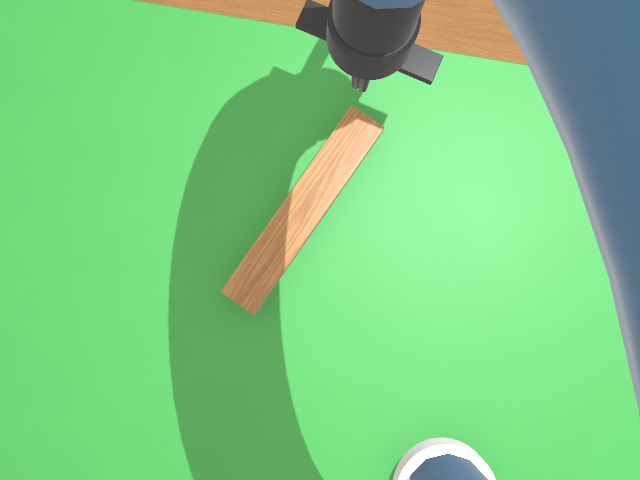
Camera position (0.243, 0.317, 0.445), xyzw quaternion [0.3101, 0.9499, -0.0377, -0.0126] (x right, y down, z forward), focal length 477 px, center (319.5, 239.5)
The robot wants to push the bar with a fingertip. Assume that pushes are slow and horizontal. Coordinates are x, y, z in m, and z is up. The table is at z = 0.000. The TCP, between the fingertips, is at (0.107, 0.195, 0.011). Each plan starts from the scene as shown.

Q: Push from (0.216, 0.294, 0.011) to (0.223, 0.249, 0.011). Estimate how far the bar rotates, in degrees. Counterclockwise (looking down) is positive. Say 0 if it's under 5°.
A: -12

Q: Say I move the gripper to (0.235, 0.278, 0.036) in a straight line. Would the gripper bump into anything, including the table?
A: Yes

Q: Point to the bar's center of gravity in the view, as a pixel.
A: (303, 209)

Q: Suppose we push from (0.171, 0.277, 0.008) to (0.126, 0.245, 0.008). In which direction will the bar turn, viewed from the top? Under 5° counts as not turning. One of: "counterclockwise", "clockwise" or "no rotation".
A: no rotation

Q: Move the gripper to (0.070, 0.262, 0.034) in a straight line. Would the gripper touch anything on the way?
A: No

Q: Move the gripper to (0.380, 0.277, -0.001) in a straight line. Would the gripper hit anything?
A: Yes.
